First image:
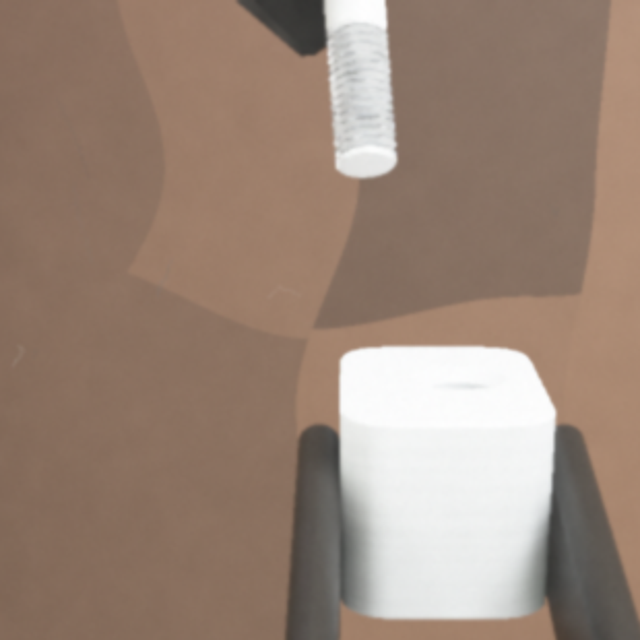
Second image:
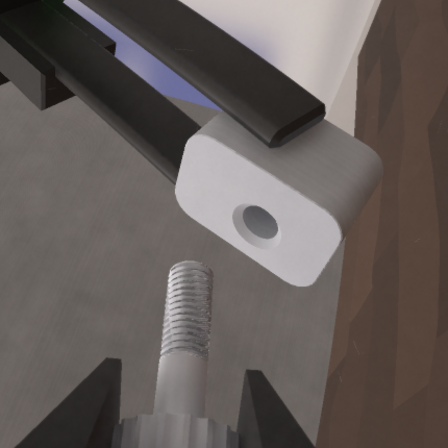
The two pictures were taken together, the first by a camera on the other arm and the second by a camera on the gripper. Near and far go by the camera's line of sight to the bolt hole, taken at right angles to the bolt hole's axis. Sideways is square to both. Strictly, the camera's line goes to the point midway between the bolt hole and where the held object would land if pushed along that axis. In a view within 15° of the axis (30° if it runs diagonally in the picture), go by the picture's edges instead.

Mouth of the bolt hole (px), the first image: (459, 378)
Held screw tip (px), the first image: (366, 165)
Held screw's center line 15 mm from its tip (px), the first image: (358, 57)
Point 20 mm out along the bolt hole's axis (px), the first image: (463, 229)
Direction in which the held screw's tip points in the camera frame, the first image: [0.07, 0.98, -0.20]
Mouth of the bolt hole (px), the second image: (256, 226)
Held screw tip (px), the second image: (191, 273)
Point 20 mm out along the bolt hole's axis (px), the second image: (207, 284)
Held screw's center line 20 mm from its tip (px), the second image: (182, 374)
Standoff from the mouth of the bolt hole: 28.4 mm
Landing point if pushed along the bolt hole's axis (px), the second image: (268, 186)
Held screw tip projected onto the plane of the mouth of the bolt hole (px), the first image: (365, 380)
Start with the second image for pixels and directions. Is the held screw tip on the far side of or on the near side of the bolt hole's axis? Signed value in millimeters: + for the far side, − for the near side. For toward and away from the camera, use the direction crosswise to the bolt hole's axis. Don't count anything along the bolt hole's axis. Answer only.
-12.3
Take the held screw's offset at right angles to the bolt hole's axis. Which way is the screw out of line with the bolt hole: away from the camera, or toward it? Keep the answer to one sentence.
It is out of line toward the camera.
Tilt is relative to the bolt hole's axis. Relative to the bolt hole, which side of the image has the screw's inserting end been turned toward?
Left
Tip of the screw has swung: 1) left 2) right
1
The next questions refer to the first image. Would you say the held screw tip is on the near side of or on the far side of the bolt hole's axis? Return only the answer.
Near side
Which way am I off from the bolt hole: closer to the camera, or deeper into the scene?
Closer to the camera.
